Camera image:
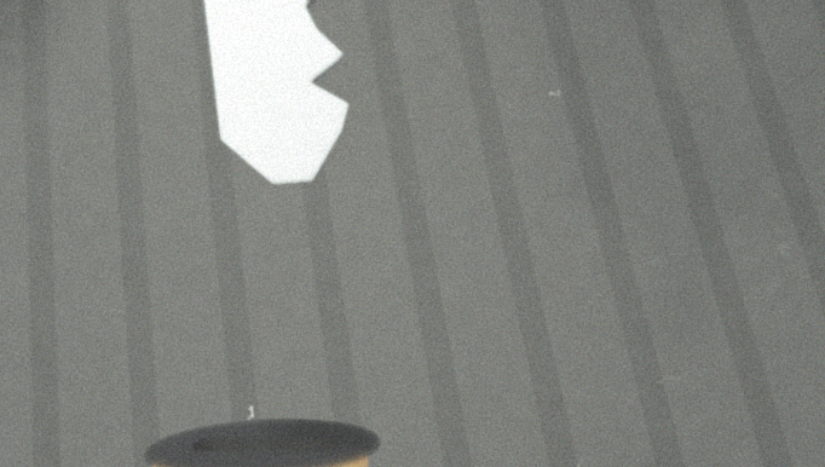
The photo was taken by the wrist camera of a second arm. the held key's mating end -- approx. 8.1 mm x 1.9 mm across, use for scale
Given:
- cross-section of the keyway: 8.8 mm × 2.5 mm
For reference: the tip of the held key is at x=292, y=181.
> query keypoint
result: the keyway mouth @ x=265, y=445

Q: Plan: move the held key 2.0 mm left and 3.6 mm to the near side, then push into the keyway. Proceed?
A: No. Tilt the held key's tail end 5° right, pivoting on its tip. Twist it 9° clockwise, as seen from its tail end. Then make that move, and slide it straight in.
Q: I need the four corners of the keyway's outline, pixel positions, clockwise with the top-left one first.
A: x=188, y=450, x=201, y=440, x=339, y=440, x=333, y=450
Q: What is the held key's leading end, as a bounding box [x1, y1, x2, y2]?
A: [272, 179, 312, 184]
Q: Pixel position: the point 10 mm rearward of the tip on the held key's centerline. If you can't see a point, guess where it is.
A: x=275, y=25
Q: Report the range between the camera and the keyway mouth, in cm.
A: 5.8 cm
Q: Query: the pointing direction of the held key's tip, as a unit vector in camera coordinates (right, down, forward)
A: [0.09, 0.99, 0.08]
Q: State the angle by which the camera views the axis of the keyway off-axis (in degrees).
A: 76°
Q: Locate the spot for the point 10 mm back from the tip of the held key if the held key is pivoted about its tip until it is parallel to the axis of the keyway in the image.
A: x=290, y=24
